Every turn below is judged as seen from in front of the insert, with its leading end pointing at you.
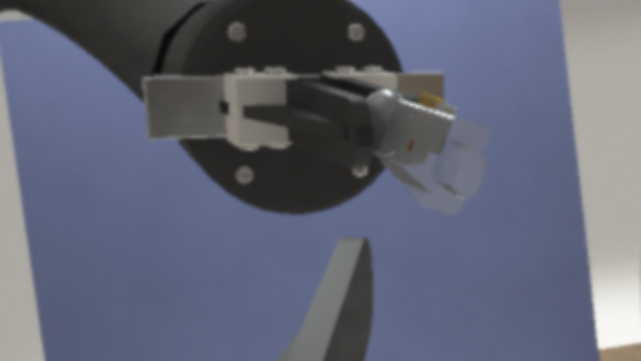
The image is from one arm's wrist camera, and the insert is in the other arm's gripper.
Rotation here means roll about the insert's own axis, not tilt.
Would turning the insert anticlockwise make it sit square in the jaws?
Yes
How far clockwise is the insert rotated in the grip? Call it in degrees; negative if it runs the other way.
19
